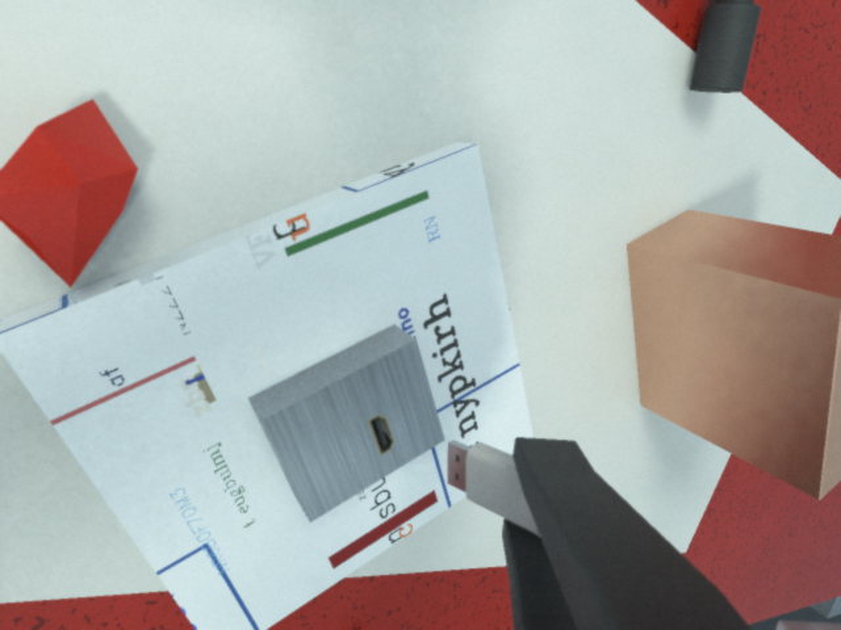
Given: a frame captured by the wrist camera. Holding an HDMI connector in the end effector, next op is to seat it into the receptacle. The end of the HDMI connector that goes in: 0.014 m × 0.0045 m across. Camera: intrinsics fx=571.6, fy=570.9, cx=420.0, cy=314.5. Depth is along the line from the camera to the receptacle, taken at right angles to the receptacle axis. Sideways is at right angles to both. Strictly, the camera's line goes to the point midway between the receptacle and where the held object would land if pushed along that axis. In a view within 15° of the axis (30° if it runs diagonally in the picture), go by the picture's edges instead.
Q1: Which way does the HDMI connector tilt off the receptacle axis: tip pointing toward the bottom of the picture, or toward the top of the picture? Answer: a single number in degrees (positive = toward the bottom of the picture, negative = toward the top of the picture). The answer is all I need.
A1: +15
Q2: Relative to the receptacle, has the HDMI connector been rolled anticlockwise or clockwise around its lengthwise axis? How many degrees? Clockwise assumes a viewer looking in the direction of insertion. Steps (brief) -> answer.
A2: Across its tip, its midline runs from (451, 480) to (452, 439)
Matched to the receptacle, that would run from (456, 476) to (446, 443)
So it's rolled about 20° clockwise
So: clockwise, 20 degrees
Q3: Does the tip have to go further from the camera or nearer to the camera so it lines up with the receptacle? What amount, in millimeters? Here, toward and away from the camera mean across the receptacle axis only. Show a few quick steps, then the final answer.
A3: Tip at (451, 460), receptacle at (382, 433)
Gap along the axis ≈ 26.1 mm
Pushed straight in, it lands at (411, 422)
Its miss has a component of 13.1 px further from the camera
Scale that way ≈ 2.18 px/mm
Offset = 13.1 / 2.18 = 6.0 mm
So: nearer, 6.0 mm
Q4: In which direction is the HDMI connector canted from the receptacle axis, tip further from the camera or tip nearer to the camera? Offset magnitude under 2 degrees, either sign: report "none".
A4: nearer
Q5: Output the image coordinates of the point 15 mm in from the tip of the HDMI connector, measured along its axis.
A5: (489, 477)
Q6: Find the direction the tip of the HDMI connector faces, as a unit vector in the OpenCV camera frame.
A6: [-0.70, -0.16, 0.70]
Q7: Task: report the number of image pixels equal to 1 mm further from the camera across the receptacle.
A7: 2.2
